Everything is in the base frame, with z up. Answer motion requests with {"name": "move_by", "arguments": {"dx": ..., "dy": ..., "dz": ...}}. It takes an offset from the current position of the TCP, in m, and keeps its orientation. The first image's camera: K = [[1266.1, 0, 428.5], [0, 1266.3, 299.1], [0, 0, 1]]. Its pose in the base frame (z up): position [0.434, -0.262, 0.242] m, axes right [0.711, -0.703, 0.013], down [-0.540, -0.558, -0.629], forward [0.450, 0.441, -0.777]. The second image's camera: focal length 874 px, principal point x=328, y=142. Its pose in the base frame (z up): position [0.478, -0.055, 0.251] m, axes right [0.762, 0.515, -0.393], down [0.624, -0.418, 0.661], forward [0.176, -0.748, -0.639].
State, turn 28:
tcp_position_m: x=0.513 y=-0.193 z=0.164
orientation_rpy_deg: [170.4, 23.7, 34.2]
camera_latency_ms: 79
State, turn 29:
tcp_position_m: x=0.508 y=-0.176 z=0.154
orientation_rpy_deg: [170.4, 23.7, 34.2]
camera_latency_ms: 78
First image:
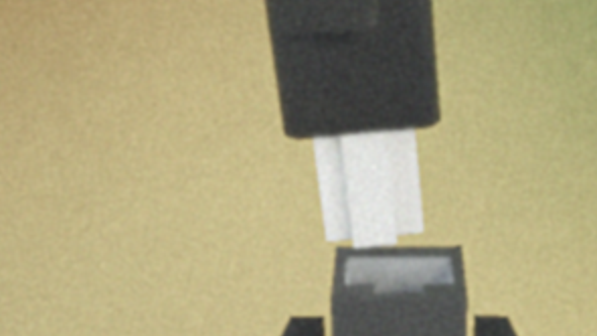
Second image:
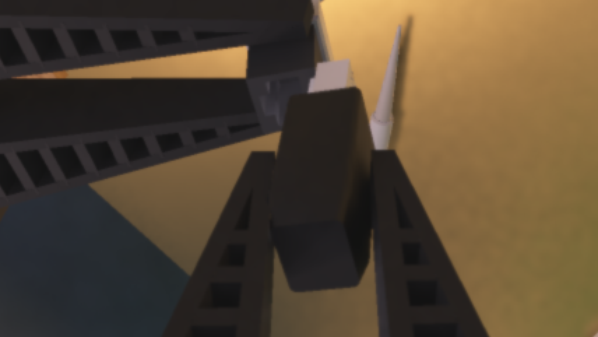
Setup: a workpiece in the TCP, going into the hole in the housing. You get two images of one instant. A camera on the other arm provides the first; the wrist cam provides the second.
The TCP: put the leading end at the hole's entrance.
{"name": "move_by", "arguments": {"dx": -0.005, "dy": -0.010, "dz": 0.004}}

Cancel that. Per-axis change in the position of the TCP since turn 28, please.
x=-0.005 y=0.017 z=-0.010
